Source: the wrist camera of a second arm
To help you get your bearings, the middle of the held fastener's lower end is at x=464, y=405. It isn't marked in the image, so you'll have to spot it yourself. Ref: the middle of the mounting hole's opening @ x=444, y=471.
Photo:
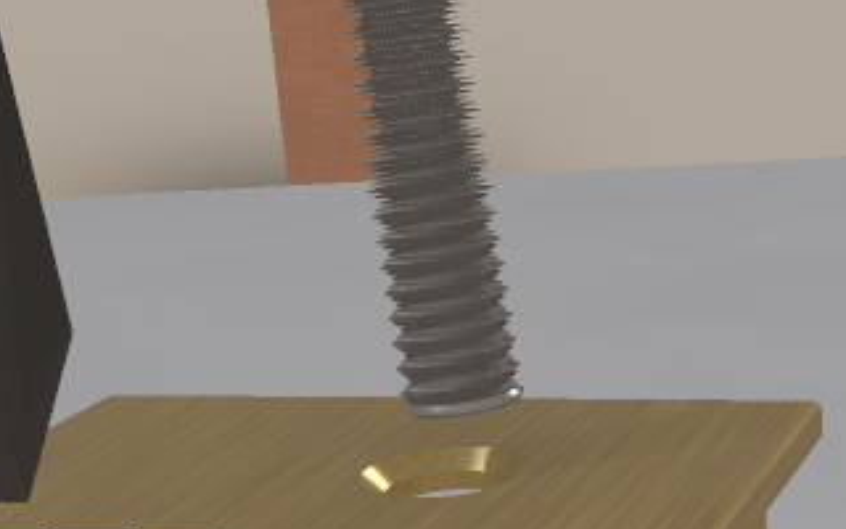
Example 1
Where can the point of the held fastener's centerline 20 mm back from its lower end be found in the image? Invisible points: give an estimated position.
x=415, y=94
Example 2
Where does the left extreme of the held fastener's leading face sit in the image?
x=405, y=414
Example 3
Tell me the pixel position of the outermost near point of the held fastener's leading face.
x=465, y=416
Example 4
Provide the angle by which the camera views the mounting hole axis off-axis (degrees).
73.7°
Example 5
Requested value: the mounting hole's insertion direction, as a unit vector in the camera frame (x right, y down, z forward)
[0.08, 0.96, 0.27]
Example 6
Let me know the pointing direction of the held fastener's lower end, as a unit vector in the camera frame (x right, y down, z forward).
[0.14, 0.97, 0.21]
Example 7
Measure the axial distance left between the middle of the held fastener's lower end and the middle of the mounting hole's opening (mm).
4 mm
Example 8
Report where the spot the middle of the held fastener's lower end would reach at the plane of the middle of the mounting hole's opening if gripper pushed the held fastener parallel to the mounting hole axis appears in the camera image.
x=470, y=465
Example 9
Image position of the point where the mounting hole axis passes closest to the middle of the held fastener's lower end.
x=438, y=410
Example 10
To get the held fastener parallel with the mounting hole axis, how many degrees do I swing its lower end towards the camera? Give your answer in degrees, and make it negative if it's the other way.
-4.3
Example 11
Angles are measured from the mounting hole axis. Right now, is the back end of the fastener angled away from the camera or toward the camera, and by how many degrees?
Away from the camera, 4.3 degrees
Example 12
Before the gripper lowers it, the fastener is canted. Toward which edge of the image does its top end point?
Left
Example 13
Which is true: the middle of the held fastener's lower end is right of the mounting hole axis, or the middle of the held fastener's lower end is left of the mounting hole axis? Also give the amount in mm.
Right, 2 mm
